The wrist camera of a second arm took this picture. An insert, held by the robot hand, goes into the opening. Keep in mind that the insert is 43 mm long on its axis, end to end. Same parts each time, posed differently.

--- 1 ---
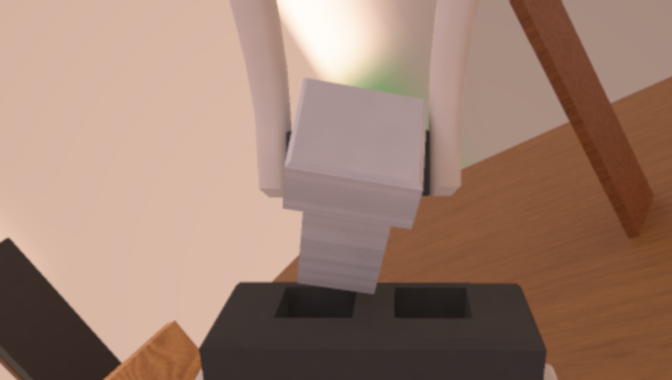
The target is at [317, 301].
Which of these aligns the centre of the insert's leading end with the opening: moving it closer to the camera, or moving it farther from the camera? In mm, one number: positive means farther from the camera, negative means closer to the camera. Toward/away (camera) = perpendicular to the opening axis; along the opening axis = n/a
-0.4

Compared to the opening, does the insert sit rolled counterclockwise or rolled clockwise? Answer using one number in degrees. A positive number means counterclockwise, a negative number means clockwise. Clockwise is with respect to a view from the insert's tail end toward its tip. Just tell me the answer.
0

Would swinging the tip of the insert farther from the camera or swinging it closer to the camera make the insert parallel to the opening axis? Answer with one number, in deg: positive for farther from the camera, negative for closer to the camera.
-32
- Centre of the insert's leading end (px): [339, 258]
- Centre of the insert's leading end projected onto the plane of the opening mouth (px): [341, 299]
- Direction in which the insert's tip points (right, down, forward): [-0.18, 0.54, 0.82]

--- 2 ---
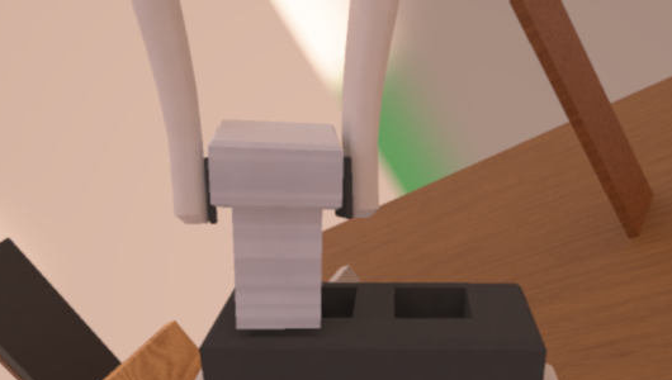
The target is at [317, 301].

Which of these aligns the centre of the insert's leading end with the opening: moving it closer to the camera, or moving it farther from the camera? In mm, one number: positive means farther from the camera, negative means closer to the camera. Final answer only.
9.1

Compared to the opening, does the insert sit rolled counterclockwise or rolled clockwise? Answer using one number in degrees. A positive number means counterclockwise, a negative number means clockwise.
9
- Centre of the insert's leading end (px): [279, 310]
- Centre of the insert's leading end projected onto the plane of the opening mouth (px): [279, 319]
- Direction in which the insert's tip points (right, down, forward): [-0.07, 0.91, 0.42]

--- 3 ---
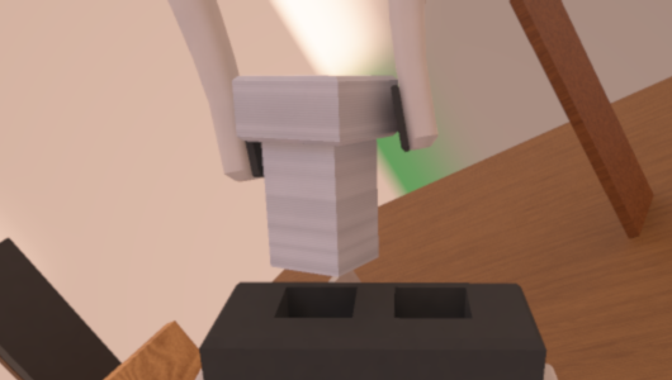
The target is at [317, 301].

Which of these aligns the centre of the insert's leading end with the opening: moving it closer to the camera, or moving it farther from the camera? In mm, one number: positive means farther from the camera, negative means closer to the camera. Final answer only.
5.2

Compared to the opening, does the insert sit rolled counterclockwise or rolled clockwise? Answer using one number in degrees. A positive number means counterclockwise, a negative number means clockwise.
-26

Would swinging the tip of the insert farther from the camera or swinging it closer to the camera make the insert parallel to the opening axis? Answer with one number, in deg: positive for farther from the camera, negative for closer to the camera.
5
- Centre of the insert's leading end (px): [325, 261]
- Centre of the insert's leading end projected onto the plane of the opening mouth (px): [328, 309]
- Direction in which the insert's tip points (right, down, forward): [0.00, 0.94, 0.34]

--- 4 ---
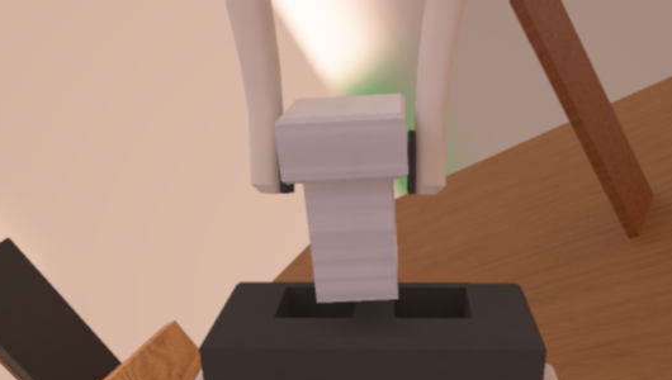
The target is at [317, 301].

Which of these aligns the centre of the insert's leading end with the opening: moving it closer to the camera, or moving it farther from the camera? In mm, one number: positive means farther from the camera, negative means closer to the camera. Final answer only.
6.6

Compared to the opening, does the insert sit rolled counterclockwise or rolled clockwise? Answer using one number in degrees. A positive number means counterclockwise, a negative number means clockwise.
0

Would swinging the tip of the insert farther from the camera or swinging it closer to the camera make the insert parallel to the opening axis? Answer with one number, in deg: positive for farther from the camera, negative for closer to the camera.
-1
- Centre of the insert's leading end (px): [359, 283]
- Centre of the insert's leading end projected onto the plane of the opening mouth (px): [360, 310]
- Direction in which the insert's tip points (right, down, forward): [0.05, 0.89, 0.45]

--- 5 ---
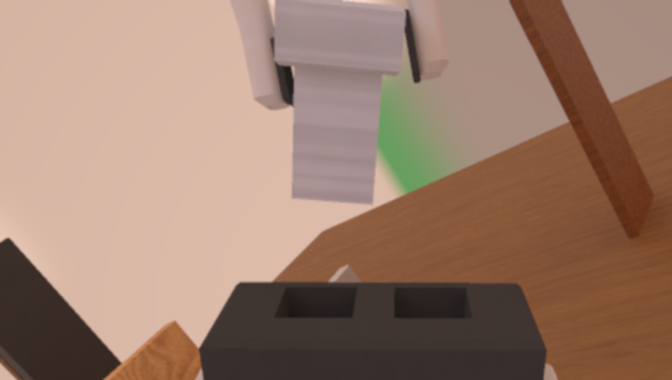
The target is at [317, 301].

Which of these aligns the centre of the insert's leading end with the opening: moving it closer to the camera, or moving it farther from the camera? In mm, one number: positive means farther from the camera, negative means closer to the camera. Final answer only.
-3.6

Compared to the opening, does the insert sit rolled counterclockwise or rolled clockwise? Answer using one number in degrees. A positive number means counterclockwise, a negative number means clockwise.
2
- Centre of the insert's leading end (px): [334, 191]
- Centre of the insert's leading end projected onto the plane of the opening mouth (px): [338, 295]
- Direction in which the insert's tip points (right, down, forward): [-0.09, 0.91, 0.41]

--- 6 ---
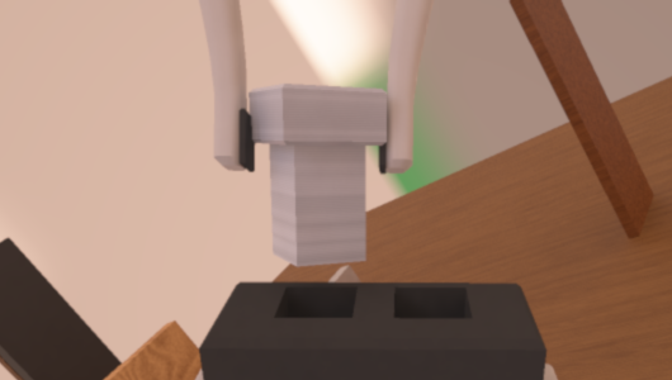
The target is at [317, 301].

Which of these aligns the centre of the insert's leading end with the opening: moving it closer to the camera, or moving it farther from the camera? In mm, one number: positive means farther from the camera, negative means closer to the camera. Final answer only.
-10.2

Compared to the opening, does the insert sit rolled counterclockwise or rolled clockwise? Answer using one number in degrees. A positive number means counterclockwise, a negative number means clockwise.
29

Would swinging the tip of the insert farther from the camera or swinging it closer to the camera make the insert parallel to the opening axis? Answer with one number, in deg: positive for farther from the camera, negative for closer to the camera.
10
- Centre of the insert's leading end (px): [318, 257]
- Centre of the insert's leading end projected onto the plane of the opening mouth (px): [320, 286]
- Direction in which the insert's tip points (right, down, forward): [-0.02, 0.97, 0.26]

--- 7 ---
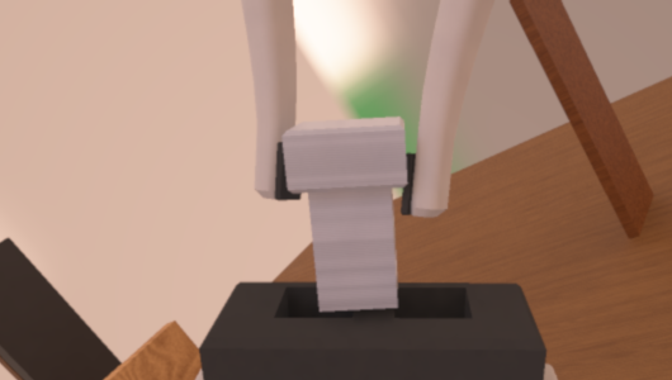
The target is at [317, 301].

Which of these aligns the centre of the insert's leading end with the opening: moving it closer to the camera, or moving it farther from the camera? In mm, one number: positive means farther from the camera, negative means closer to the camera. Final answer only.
2.6

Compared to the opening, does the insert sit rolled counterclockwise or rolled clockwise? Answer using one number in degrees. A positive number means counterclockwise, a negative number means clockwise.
1

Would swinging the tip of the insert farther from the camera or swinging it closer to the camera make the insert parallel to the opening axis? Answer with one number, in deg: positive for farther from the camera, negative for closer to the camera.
5
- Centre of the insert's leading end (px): [360, 296]
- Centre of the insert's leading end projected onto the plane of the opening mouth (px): [360, 304]
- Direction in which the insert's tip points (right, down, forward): [0.05, 0.94, 0.35]
